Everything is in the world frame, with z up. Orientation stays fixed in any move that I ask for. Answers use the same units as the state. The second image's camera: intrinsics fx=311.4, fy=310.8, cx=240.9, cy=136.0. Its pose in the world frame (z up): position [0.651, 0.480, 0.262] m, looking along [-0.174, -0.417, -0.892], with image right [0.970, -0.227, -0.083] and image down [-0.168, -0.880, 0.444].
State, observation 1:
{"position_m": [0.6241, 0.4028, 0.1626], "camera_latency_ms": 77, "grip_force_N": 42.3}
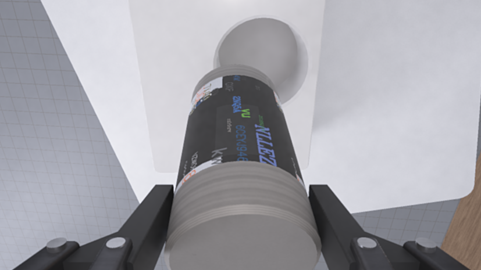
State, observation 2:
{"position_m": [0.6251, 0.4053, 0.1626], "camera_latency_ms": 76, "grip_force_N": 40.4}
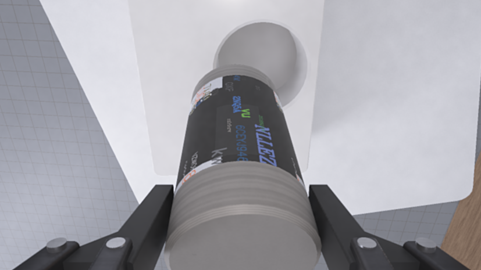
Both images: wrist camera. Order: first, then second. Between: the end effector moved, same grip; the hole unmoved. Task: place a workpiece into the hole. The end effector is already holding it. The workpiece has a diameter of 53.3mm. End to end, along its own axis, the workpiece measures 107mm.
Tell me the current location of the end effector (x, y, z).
[0.6251, 0.4053, 0.1626]

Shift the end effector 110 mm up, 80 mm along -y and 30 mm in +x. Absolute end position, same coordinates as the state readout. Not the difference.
[0.6551, 0.3253, 0.2726]

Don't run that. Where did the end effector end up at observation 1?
[0.6241, 0.4028, 0.1626]
